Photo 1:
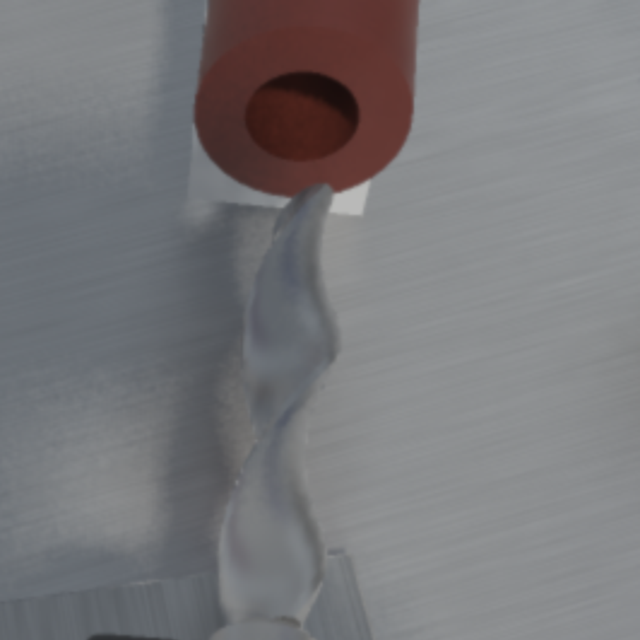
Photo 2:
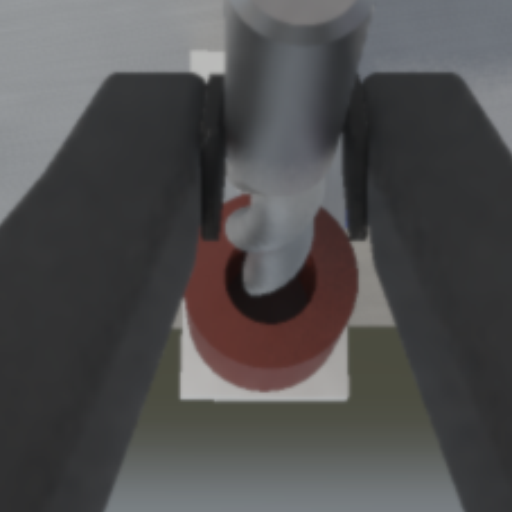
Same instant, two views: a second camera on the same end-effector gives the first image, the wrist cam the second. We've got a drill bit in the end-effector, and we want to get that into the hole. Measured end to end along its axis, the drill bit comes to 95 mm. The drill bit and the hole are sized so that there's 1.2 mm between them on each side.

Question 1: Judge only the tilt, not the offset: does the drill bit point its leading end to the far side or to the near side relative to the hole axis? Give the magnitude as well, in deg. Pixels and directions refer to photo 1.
0°
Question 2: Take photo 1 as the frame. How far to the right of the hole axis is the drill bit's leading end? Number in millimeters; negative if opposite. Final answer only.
1.1
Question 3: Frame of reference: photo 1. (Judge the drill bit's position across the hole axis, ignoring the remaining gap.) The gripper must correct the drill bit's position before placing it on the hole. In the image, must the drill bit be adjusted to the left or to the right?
To the left
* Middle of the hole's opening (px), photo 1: (301, 117)
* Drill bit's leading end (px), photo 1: (302, 215)
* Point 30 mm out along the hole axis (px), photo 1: (281, 328)
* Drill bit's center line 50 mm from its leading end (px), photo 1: (267, 619)
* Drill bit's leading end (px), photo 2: (266, 255)
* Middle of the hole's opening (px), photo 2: (270, 276)
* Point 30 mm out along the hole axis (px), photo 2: (278, 229)
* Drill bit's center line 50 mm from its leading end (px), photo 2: (279, 150)
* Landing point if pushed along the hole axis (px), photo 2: (263, 276)
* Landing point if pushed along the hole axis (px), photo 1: (311, 119)
